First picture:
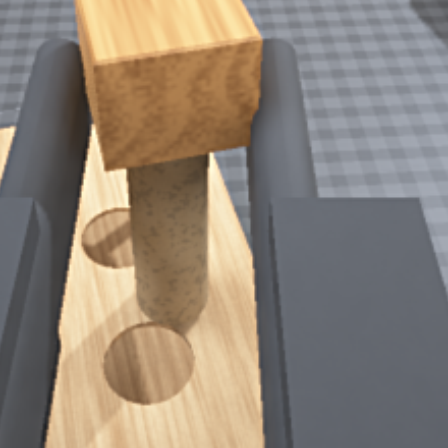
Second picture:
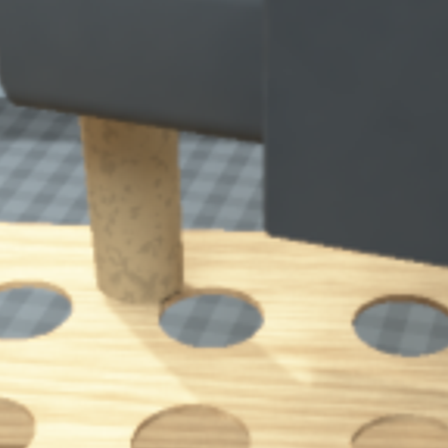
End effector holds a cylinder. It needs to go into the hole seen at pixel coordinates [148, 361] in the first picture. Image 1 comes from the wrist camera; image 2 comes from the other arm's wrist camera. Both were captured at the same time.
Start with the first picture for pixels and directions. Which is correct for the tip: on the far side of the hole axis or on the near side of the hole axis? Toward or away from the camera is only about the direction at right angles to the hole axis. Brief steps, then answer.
The first picture: tip at (172, 293), hole at (148, 361)
The second picture: tip at (140, 278), hole at (211, 316)
Let g be the gap along the axis, d the offset away from the first picture's camera, and s the offset to the right in the first picture
s ≈ 5.6 mm
In the first picture it looks 12.9 mm out along the axis: 0.53 g + 0.85 d - 0.03 s = 12.9
In the second picture it looks 6.7 mm out along the axis: 0.83 g + 0.15 d + 0.54 s = 6.7
Solving: g = 1.9 mm, d = 14.2 mm
Final answer: far side
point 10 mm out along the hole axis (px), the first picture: (146, 331)
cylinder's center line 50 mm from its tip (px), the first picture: (165, 116)
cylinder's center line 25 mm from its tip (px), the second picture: (130, 140)
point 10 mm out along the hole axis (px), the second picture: (210, 264)
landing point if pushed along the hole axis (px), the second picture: (140, 287)
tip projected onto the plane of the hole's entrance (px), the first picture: (172, 299)
